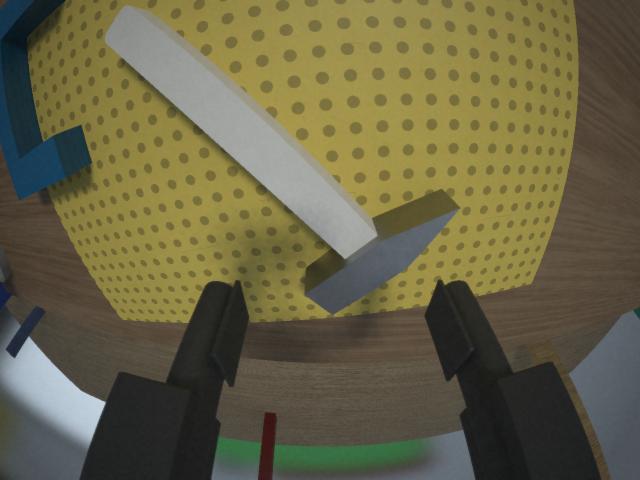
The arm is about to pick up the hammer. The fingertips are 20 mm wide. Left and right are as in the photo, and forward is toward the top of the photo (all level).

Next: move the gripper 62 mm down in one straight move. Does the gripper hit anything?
Yes.

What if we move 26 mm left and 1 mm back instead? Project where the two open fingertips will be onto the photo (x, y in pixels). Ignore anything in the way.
[184, 298] and [364, 304]
